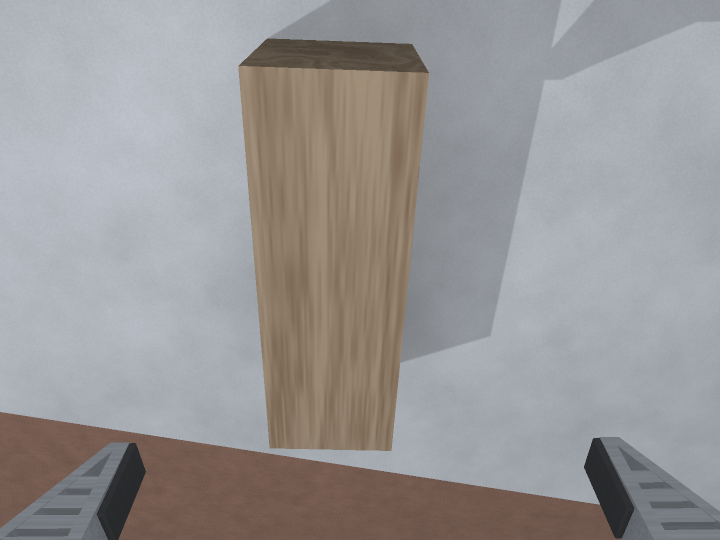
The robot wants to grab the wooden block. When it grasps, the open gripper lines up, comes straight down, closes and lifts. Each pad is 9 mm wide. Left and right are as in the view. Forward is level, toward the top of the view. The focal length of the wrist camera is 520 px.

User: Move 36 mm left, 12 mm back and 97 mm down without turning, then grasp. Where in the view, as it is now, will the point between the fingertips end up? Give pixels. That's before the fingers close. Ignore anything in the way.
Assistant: [269, 269]

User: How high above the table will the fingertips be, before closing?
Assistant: 28 mm

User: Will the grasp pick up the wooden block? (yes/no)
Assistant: no
